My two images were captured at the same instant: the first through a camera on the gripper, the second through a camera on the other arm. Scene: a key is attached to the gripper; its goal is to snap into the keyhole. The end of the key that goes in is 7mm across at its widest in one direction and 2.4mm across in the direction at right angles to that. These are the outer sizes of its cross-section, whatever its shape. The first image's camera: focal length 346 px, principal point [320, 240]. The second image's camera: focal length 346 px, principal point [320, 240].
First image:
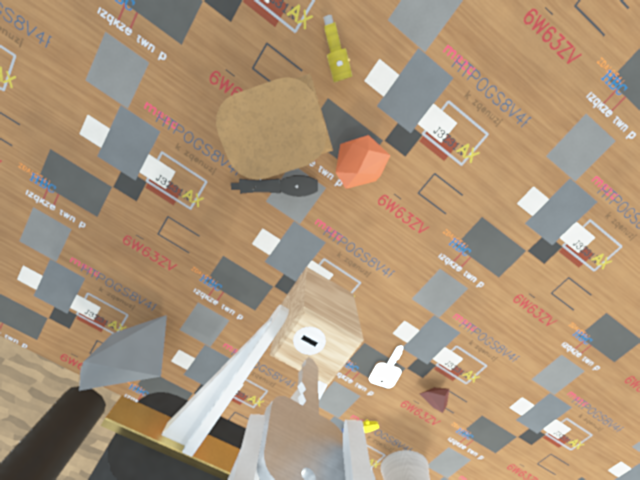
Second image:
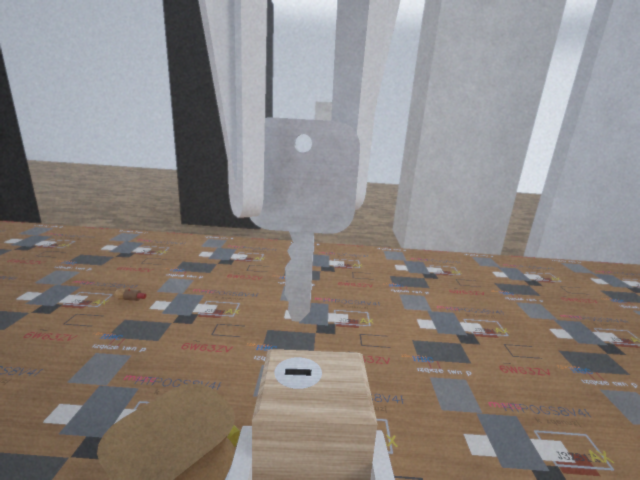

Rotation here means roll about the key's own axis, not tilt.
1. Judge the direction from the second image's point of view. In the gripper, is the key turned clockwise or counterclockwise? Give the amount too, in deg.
clockwise, 31°
